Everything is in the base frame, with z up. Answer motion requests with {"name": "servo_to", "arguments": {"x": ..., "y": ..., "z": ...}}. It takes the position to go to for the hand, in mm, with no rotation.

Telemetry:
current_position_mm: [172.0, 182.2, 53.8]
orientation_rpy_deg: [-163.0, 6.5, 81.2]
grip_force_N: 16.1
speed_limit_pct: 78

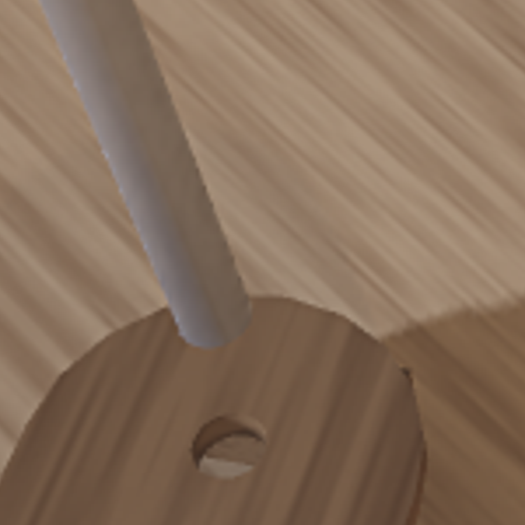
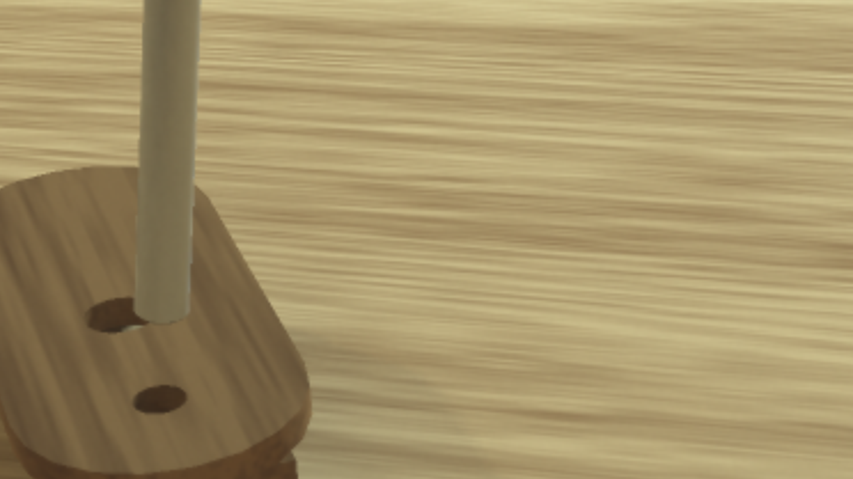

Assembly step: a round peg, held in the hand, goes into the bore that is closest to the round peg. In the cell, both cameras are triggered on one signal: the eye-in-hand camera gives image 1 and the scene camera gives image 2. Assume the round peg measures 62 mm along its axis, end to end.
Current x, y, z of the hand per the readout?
[172.0, 182.2, 53.8]
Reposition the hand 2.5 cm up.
{"name": "servo_to", "arguments": {"x": 172.0, "y": 182.2, "z": 78.8}}
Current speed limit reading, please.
78%
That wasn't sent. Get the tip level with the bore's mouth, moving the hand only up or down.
{"name": "servo_to", "arguments": {"x": 172.0, "y": 182.2, "z": 44.9}}
